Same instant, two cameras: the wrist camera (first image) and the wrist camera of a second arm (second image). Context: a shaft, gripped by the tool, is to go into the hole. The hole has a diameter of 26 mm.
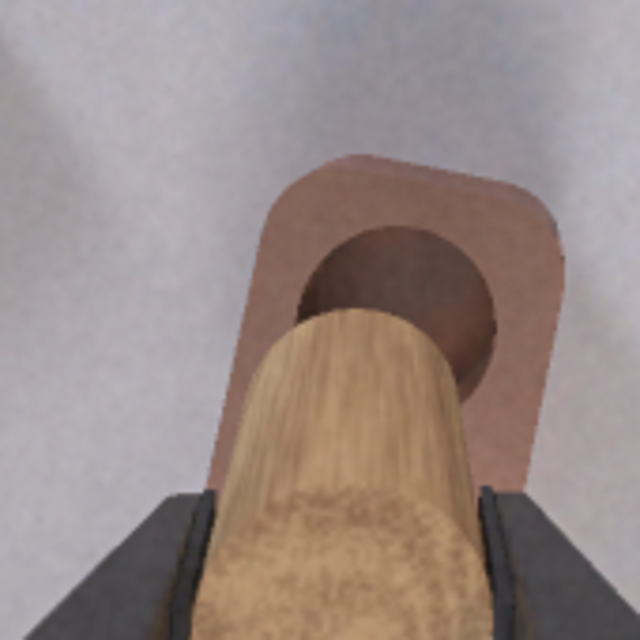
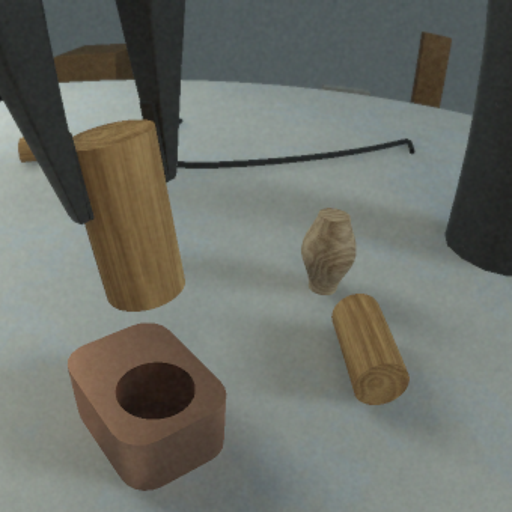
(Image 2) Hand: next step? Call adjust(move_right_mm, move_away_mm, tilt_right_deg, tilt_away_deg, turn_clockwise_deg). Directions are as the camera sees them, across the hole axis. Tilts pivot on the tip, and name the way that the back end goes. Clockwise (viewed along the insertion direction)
adjust(0.5, -2.3, 9, -1, 0)
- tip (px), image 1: (352, 416)
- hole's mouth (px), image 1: (396, 328)
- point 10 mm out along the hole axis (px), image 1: (388, 343)
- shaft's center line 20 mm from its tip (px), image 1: (349, 494)
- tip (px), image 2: (145, 287)
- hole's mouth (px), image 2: (155, 389)
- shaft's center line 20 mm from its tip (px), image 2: (129, 224)
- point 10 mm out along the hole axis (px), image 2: (153, 366)
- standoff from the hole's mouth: 37.9 mm
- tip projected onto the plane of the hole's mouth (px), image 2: (153, 384)
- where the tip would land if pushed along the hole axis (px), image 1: (387, 344)
